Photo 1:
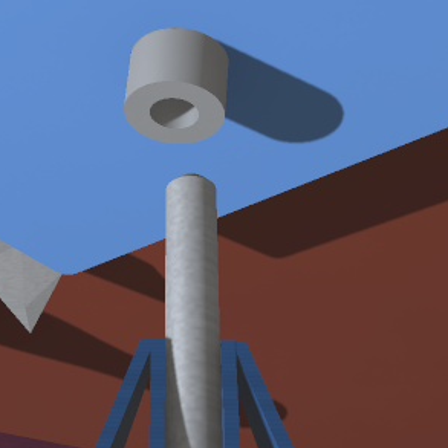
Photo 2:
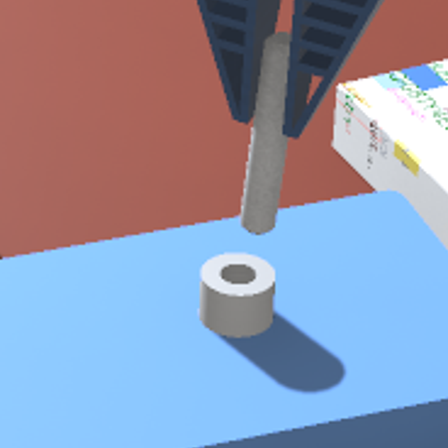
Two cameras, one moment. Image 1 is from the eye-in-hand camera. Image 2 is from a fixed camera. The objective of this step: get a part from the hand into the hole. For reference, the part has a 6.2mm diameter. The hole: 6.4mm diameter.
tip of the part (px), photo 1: [191, 182]
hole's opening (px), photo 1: [174, 113]
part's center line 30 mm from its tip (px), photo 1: [192, 412]
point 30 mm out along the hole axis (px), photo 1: [153, 321]
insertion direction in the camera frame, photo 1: [0.09, -0.83, 0.55]
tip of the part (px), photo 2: [256, 227]
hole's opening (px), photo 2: [238, 274]
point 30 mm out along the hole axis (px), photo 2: [245, 128]
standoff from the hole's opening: 10.6 mm
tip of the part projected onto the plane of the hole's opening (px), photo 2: [253, 278]
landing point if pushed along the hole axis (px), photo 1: [196, 115]
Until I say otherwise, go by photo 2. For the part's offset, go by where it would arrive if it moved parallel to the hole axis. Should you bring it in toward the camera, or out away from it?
Out away from it
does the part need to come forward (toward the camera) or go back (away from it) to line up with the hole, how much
back, 1.0 mm
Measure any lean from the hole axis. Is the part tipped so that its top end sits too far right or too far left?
right
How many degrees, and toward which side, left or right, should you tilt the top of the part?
4 degrees, left
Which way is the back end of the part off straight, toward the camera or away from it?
Toward the camera, by 2°.
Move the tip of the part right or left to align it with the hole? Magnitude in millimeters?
left, 2.8 mm
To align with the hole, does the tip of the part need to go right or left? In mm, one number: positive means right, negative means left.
-2.8
